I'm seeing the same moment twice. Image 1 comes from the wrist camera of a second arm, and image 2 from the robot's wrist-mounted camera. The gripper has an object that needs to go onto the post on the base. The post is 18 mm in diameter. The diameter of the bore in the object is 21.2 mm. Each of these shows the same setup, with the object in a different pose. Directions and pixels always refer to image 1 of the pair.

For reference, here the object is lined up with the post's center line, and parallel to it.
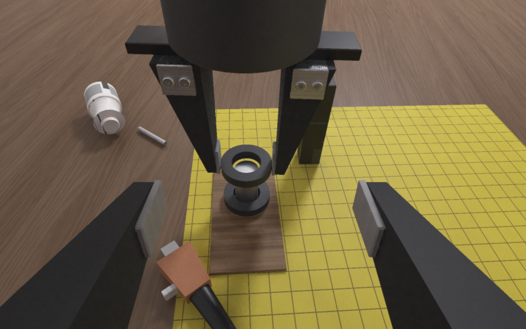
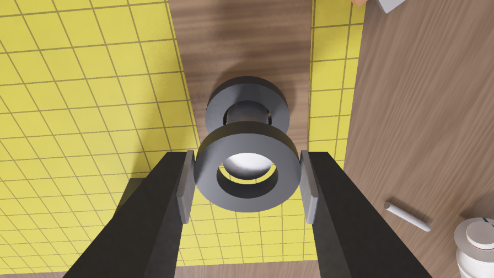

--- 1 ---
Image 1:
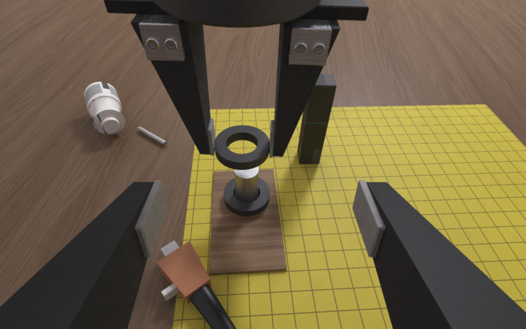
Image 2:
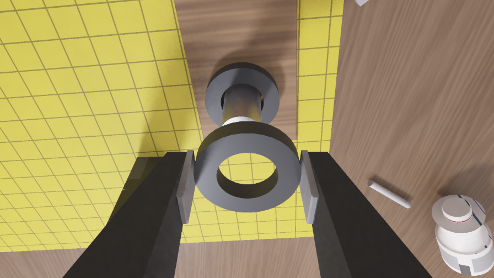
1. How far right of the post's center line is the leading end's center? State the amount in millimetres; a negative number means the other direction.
-2.7

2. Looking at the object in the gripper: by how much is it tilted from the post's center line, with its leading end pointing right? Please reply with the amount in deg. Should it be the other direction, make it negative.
0

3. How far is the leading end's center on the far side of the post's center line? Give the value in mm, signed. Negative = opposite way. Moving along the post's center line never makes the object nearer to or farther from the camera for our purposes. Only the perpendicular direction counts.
-2.0

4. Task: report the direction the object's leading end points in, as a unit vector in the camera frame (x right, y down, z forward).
[-0.02, 0.69, 0.72]

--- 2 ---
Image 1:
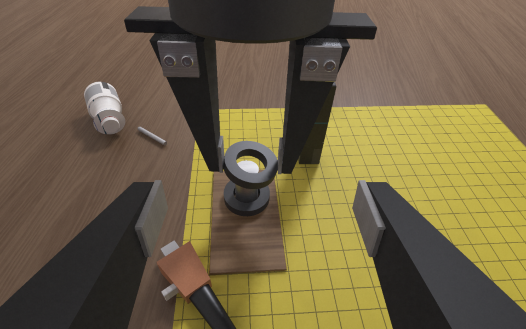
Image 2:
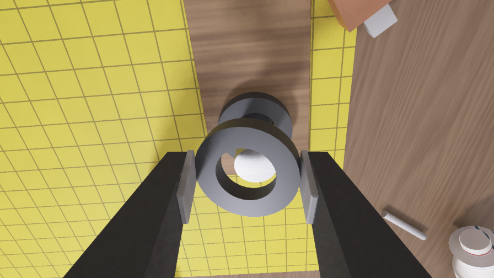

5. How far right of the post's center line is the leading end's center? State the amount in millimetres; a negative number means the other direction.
2.3

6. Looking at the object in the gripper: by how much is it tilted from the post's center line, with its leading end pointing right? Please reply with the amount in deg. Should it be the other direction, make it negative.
-11

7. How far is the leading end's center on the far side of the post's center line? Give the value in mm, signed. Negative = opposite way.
-9.6

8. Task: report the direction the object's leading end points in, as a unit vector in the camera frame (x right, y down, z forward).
[-0.22, 0.63, 0.74]

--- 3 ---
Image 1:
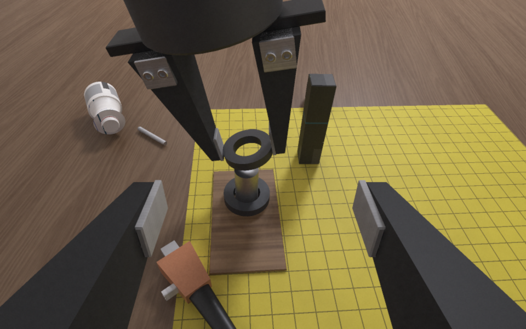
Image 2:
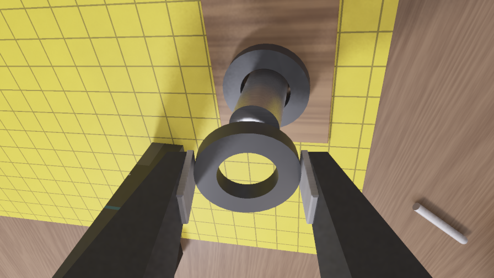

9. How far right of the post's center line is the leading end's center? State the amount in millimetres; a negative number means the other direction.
2.0

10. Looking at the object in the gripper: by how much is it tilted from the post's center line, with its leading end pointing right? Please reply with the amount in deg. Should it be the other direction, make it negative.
11

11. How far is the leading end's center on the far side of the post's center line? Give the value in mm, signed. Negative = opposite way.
12.2

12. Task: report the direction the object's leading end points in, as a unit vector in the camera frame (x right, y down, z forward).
[0.17, 0.68, 0.71]
